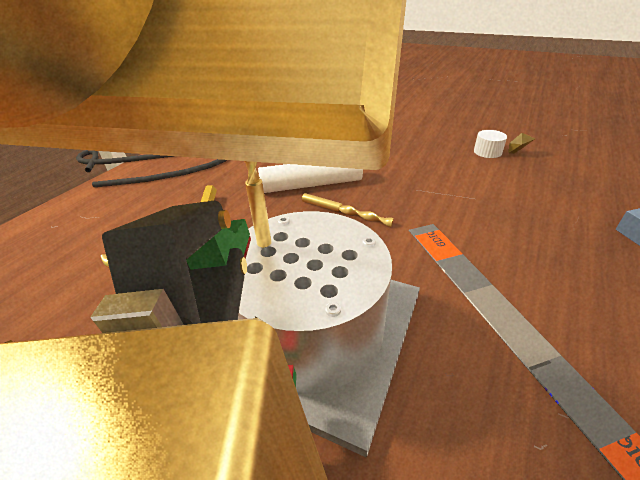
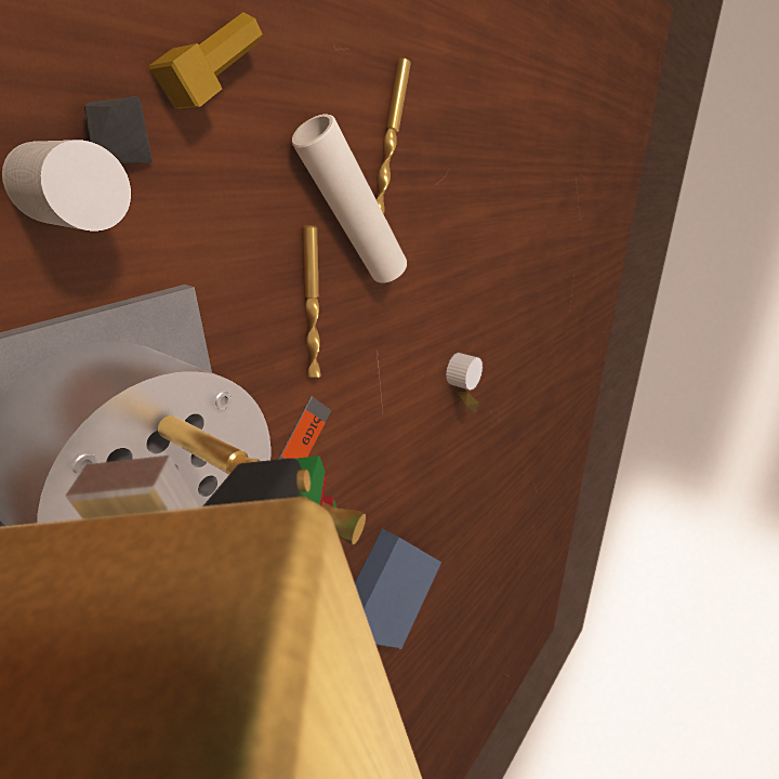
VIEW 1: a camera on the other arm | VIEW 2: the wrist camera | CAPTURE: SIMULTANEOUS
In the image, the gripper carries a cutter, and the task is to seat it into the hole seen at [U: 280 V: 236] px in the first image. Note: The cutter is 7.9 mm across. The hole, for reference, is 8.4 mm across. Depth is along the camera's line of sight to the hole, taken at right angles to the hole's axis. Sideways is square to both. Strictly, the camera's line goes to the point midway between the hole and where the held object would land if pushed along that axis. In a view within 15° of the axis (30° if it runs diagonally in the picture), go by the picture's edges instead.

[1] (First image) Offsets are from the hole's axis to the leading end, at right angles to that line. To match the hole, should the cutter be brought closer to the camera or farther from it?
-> Farther
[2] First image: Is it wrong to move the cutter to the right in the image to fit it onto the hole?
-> No
